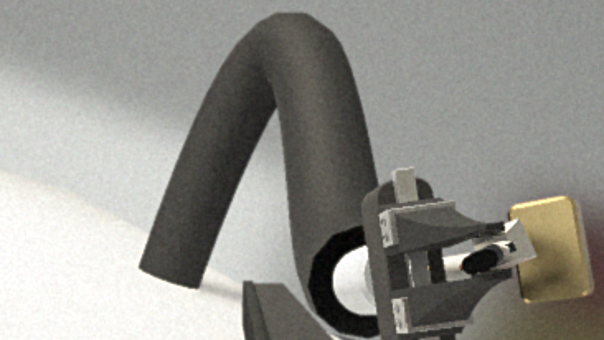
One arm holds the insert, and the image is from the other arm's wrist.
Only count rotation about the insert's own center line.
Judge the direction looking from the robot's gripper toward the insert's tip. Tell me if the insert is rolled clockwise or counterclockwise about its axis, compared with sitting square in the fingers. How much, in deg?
Clockwise, 14 deg
